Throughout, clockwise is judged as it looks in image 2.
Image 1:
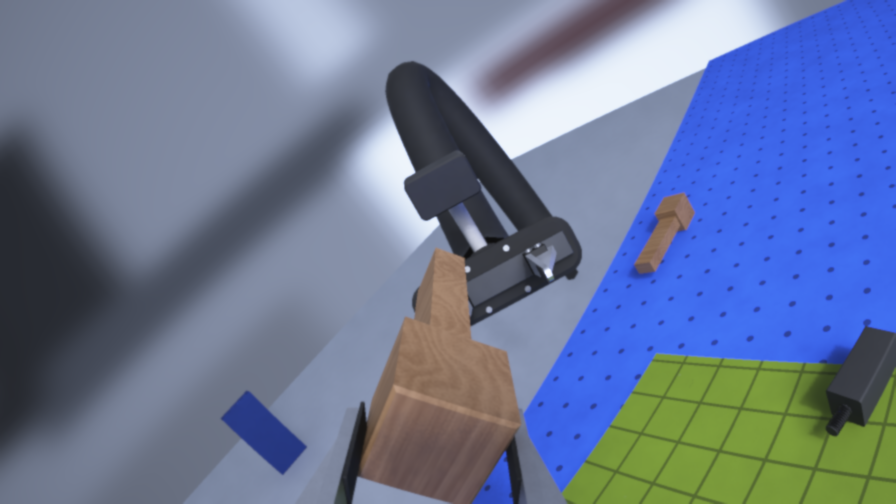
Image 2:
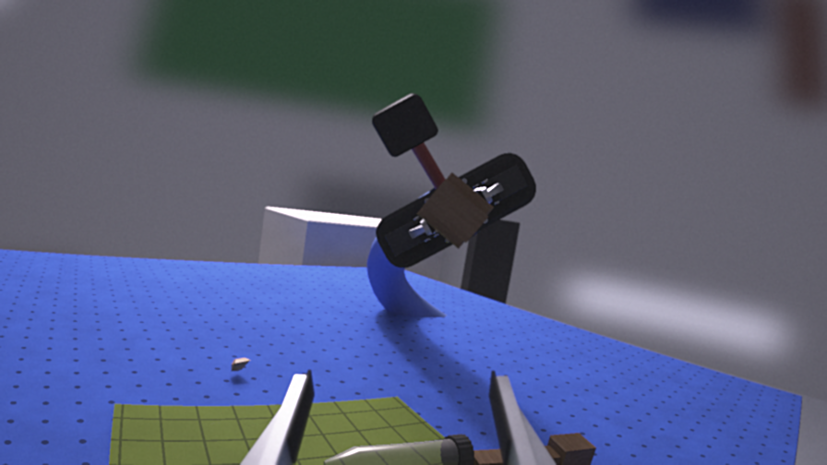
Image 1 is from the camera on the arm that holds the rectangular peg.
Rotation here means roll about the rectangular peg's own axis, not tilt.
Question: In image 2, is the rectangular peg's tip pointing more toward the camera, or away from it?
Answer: toward

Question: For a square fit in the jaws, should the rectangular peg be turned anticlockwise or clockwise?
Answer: clockwise

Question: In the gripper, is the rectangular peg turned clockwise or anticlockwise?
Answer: anticlockwise
